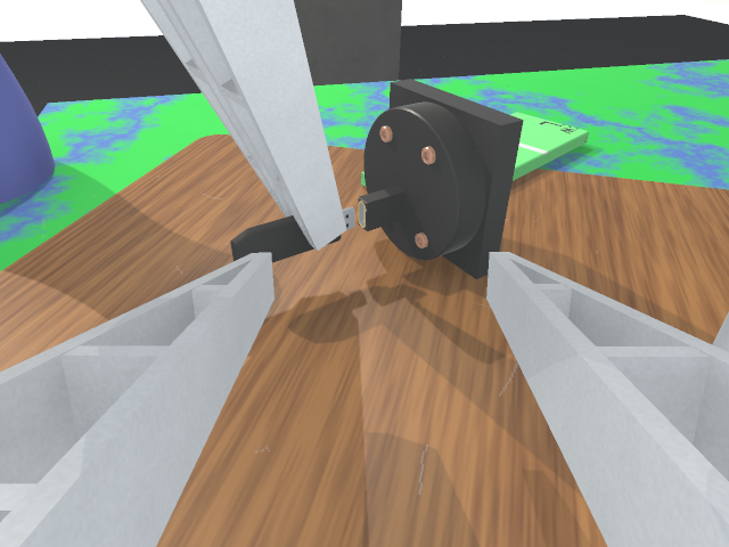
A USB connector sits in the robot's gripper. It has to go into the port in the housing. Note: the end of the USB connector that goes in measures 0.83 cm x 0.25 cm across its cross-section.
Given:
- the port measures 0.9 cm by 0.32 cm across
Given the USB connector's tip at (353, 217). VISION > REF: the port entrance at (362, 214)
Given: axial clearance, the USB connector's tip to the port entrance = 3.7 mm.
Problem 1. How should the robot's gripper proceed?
It's lined up and straight, so push it straight in.
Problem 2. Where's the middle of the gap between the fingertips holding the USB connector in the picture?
(319, 230)
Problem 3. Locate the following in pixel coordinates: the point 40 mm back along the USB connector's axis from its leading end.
(248, 249)
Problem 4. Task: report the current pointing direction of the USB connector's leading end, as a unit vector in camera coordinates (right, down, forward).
[0.83, -0.31, 0.46]
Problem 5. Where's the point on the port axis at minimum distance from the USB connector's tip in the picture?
(353, 217)
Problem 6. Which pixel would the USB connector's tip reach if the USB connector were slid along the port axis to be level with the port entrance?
(361, 214)
